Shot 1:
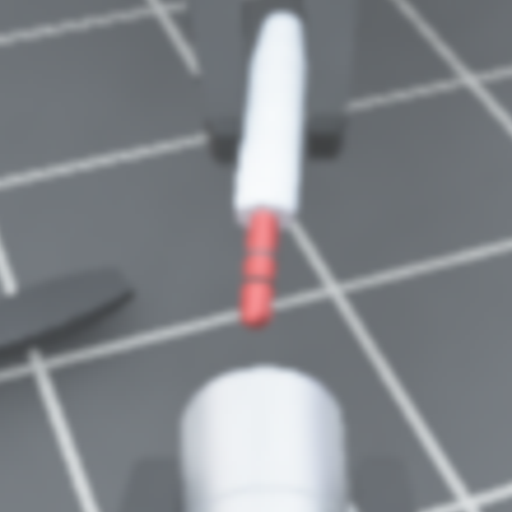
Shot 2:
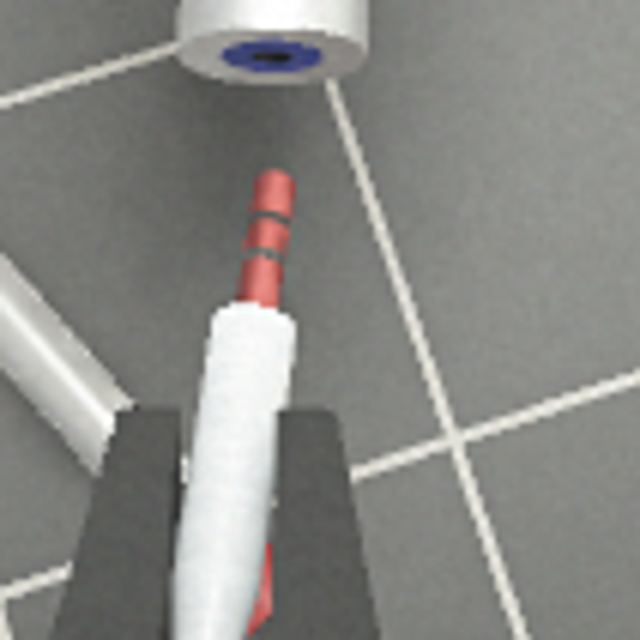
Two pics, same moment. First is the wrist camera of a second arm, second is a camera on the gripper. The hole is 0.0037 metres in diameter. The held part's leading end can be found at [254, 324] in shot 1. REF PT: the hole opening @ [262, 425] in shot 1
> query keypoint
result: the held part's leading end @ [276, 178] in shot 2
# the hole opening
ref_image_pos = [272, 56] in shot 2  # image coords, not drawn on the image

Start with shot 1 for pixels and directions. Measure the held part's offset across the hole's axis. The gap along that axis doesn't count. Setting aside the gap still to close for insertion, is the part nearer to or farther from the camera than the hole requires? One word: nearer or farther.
nearer
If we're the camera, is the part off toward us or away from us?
toward us
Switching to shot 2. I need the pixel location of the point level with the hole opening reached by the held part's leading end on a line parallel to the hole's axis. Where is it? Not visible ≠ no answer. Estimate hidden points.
[278, 44]
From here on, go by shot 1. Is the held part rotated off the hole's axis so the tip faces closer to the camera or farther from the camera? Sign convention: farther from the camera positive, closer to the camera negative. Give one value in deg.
18
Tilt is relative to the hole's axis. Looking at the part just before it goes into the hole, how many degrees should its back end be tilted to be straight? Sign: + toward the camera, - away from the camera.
-18°
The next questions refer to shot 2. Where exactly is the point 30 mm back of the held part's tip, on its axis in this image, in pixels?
[225, 515]
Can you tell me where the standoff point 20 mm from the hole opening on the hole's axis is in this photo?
[269, 282]
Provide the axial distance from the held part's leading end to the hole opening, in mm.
11.9 mm
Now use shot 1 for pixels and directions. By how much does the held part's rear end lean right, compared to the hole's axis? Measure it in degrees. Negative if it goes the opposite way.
6
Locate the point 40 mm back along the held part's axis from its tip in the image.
[282, 39]
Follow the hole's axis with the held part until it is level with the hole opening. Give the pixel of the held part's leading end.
[256, 404]
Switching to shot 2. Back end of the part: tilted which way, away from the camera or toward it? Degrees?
Toward the camera, 18°
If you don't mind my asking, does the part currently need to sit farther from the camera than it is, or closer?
farther
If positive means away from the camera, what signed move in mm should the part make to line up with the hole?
+3.4 mm
